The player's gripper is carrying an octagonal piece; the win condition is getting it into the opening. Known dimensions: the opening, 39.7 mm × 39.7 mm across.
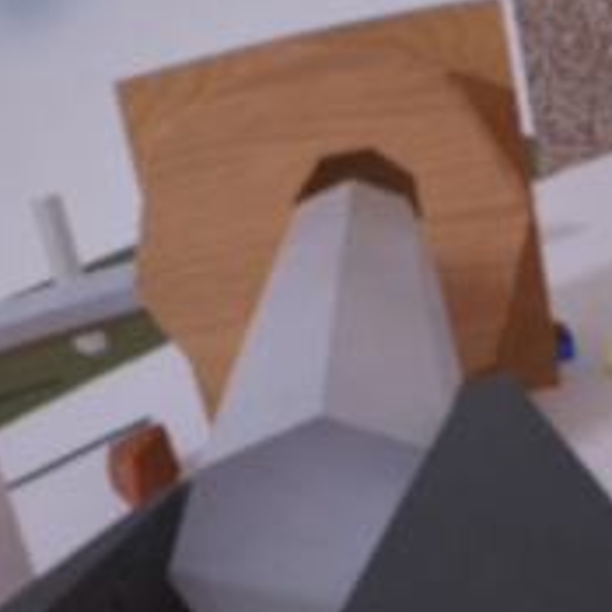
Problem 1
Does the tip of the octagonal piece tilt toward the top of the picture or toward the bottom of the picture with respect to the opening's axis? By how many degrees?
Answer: 0 degrees
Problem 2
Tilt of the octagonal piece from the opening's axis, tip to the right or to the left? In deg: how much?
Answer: 6 degrees left
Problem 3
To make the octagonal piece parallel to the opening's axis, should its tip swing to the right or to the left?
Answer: Right
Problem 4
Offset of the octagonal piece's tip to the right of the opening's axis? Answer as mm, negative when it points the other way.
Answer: 5.8
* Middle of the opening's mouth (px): (358, 211)
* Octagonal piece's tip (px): (355, 253)
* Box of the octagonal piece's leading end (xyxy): [283, 182, 427, 321]
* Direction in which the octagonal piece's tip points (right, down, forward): [-0.10, -0.45, 0.89]
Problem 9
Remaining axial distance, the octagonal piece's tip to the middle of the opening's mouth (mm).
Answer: Unclear when looking along the axis: roughly 49 to 79 mm. A look from the side would help.
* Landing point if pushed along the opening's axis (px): (376, 210)
